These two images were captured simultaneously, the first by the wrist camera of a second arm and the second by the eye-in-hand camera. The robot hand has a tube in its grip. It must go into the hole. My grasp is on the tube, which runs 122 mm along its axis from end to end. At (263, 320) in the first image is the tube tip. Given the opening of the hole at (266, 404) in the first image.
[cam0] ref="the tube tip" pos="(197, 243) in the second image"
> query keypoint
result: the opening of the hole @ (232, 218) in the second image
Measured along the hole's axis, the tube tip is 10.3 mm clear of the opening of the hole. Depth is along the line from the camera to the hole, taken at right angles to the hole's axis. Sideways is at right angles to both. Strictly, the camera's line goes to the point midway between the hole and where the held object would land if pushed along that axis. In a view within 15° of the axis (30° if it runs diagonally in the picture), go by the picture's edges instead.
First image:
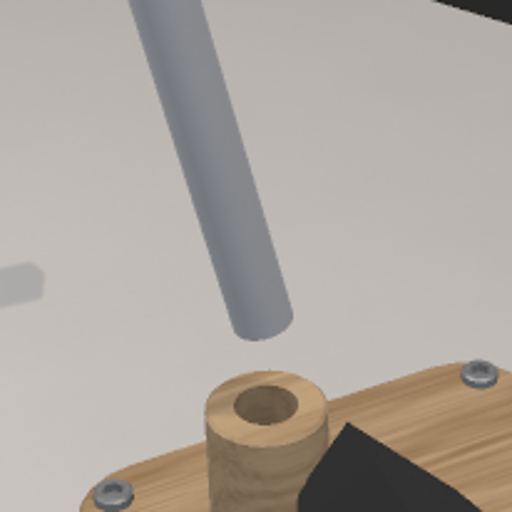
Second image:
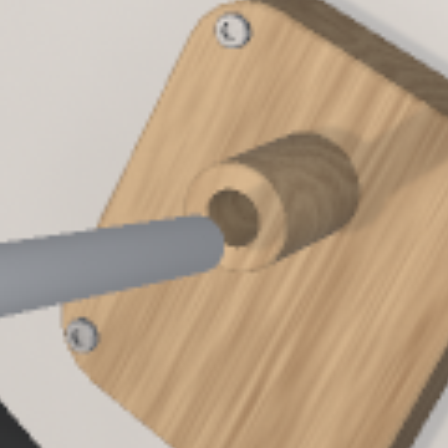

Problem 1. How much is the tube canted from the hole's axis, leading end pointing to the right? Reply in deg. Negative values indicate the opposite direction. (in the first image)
+12
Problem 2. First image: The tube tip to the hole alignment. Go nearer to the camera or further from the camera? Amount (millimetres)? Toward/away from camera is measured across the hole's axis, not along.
1 mm nearer
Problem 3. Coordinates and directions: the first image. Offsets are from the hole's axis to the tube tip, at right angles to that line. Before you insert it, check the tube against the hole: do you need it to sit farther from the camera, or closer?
Closer
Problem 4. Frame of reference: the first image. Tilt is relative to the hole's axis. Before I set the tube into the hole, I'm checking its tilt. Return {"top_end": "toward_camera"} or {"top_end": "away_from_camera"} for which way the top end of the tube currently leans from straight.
{"top_end": "toward_camera"}
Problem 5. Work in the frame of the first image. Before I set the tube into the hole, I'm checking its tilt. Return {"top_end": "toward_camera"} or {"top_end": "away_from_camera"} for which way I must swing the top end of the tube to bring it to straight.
{"top_end": "away_from_camera"}
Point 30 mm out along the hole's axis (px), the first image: (257, 161)
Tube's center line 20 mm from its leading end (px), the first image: (215, 165)
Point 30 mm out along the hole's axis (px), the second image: (106, 274)
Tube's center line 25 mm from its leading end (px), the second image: (115, 258)
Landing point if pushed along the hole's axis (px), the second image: (237, 225)
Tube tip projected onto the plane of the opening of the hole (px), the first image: (265, 399)
